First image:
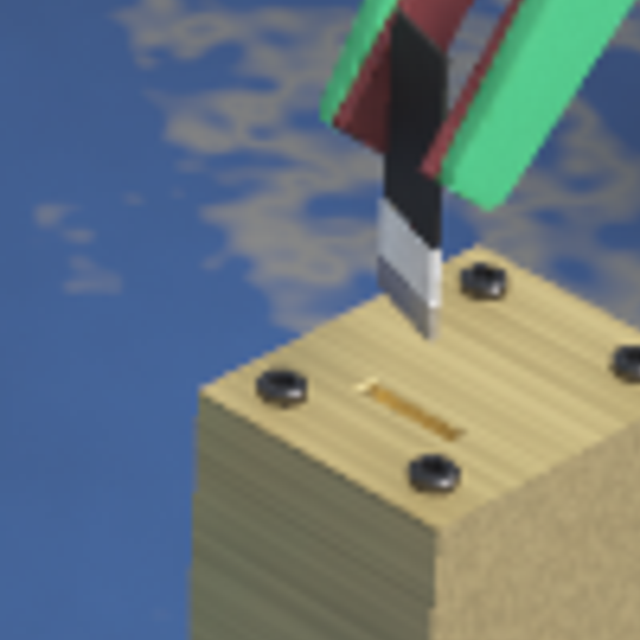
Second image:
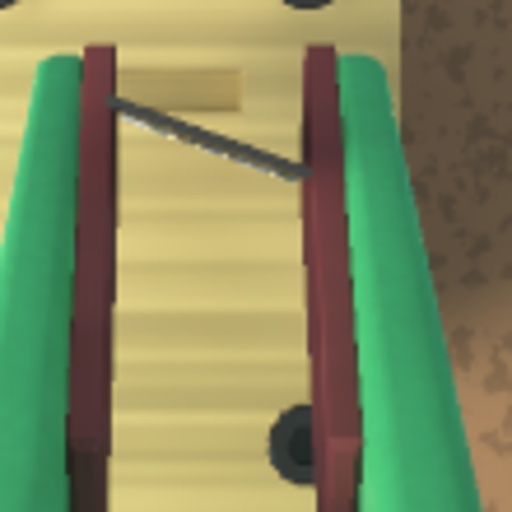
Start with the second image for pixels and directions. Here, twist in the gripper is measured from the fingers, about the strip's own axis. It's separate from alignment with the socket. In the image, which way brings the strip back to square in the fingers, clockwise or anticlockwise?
anticlockwise

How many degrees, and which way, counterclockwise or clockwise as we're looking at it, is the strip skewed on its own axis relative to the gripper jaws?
20.1 degrees clockwise

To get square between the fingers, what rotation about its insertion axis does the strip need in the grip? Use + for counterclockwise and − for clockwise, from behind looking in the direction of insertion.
20.1°

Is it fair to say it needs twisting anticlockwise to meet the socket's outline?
Yes

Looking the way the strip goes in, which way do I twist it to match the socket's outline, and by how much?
Counterclockwise, 20.1°

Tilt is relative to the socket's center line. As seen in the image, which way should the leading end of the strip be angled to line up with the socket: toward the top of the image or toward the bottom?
top

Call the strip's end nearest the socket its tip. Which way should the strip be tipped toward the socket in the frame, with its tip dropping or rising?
rising

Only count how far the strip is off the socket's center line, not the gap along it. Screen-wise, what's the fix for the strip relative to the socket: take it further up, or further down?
Take it further up on the screen.

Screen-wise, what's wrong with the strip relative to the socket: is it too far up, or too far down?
It's too far down on the screen.

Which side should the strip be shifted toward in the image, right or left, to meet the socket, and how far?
Left, 3.9 mm
